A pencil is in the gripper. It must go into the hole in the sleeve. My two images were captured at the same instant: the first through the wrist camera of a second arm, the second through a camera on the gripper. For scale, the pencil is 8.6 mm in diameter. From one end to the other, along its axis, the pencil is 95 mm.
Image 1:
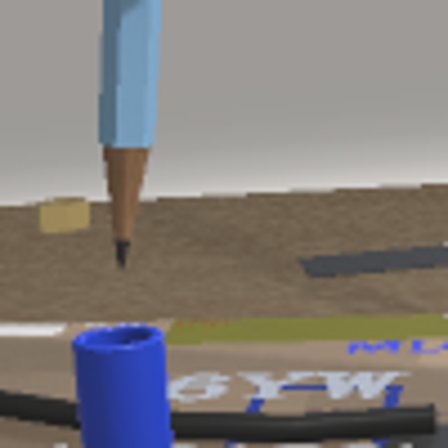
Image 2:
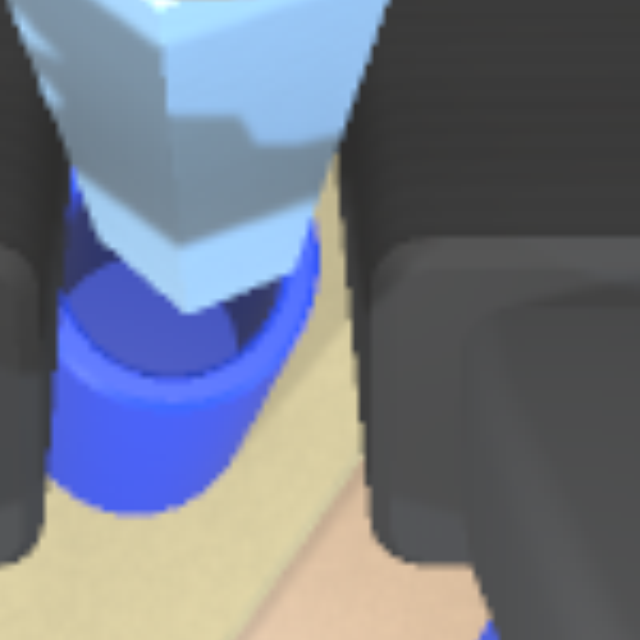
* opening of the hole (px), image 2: (172, 250)
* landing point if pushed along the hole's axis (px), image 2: (190, 288)
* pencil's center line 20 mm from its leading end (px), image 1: (126, 138)
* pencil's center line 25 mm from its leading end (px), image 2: (204, 177)
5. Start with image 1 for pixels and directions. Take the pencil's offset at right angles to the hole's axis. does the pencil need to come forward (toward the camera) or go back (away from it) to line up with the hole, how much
forward, 1.3 mm
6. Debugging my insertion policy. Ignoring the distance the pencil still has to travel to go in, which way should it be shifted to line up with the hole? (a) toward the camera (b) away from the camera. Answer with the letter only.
a
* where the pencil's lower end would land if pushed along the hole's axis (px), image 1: (126, 333)
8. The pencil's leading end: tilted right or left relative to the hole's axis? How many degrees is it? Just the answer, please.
7° left
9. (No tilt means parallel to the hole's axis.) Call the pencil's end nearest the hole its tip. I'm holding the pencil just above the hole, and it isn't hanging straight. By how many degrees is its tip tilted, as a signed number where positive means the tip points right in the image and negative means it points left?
-7°
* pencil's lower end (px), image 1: (121, 268)
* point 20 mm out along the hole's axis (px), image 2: (199, 151)
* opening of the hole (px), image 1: (117, 336)
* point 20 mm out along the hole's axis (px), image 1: (106, 209)
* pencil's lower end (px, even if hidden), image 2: (205, 242)
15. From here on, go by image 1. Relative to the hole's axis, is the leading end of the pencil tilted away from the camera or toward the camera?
away
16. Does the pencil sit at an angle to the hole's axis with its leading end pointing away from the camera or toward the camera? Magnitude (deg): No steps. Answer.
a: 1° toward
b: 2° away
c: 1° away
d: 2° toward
b
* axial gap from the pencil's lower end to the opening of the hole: 10.4 mm
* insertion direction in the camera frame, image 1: [0.10, 0.95, 0.31]
